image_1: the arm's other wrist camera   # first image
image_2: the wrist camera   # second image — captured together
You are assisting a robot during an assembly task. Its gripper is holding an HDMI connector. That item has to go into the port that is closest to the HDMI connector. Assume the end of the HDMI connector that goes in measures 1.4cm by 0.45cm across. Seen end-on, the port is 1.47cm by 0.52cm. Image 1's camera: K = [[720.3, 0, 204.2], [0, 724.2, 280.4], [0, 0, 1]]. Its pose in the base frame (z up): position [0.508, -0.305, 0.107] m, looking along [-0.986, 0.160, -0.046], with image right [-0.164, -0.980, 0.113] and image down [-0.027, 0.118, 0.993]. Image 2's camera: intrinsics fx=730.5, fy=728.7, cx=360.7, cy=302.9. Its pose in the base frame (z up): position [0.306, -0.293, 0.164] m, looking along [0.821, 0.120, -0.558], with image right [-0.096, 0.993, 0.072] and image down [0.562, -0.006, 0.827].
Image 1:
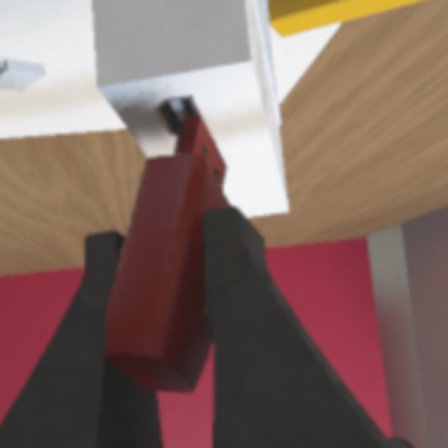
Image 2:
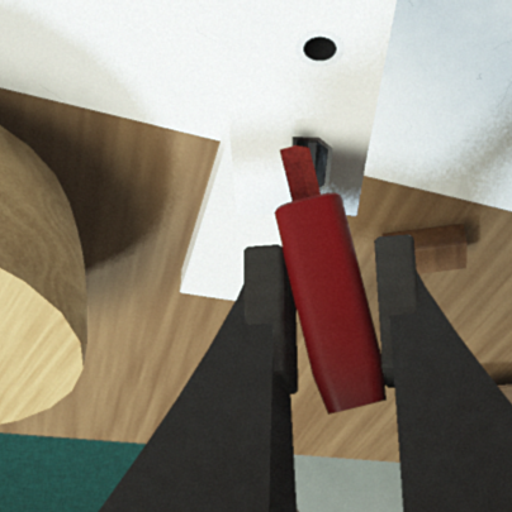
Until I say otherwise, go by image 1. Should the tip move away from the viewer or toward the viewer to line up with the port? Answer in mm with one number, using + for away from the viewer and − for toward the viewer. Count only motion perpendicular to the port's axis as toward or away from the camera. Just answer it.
-4
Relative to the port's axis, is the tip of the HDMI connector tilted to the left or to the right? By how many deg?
15 degrees right
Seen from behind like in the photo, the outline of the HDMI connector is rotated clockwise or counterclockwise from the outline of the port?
counterclockwise
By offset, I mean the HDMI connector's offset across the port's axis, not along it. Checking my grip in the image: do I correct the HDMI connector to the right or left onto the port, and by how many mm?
Left, 3 mm
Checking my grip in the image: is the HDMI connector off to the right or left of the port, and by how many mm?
Right, 3 mm
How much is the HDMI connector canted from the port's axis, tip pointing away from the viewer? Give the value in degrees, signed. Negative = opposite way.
14
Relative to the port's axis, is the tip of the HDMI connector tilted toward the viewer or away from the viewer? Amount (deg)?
14 degrees away
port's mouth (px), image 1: (181, 119)
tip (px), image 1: (203, 141)
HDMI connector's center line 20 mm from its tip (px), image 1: (179, 247)
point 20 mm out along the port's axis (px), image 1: (191, 240)
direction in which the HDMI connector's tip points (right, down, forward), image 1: [0.18, -0.89, 0.41]
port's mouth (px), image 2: (311, 167)
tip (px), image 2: (298, 160)
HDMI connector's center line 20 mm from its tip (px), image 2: (326, 279)
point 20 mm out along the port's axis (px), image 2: (314, 271)
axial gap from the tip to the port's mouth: 2 mm
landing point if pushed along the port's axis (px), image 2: (297, 148)
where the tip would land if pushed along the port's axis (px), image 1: (201, 128)
